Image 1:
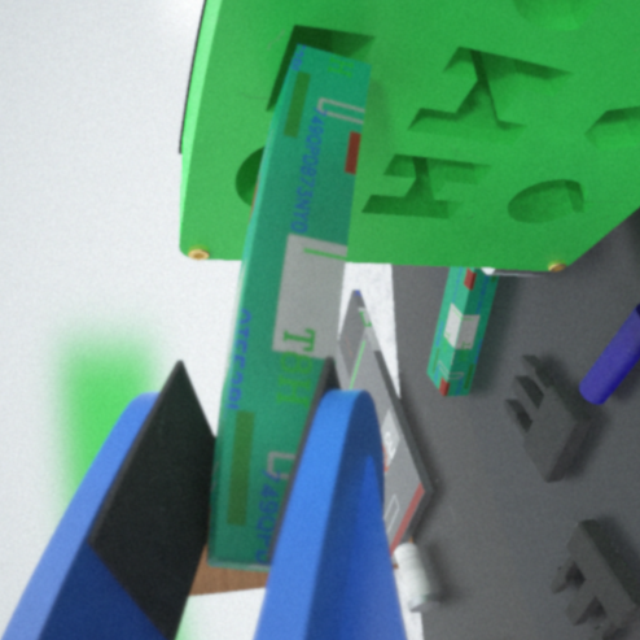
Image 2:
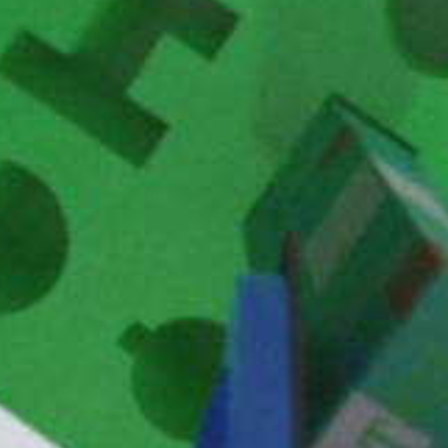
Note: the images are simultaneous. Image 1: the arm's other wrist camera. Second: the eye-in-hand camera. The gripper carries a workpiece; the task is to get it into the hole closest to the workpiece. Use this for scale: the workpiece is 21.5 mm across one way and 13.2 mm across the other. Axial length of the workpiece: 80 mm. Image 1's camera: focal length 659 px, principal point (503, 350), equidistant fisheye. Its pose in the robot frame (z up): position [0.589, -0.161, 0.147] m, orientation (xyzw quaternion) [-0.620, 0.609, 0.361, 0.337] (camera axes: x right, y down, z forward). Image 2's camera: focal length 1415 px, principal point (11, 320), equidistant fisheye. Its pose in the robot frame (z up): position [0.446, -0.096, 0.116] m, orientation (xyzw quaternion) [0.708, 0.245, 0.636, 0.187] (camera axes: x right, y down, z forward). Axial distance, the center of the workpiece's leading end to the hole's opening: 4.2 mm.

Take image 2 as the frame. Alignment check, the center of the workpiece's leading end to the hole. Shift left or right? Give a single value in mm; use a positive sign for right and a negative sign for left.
0

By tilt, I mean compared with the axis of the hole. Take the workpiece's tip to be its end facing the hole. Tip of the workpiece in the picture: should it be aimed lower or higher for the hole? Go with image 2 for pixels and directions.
lower

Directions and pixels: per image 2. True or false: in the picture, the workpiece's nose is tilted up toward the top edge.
True

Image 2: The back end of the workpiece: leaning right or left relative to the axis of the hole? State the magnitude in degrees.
Right, 10°

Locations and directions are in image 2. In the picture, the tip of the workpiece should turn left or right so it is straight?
right

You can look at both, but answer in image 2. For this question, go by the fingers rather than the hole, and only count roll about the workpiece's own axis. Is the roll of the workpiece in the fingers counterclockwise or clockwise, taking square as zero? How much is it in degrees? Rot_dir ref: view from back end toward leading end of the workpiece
Clockwise, 30°
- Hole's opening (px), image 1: (317, 75)
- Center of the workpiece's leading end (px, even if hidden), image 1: (318, 92)
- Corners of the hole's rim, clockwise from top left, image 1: (294, 24), (376, 36), (338, 118), (265, 111)
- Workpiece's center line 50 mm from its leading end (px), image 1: (276, 351)
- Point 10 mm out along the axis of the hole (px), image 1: (320, 115)
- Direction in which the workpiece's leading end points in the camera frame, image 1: [-0.01, -0.93, 0.37]
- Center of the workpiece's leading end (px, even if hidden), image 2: (326, 192)
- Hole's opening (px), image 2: (328, 189)
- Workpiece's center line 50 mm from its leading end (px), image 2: (377, 301)
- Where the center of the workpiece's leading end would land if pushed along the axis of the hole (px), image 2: (329, 188)
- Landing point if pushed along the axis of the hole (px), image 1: (317, 75)
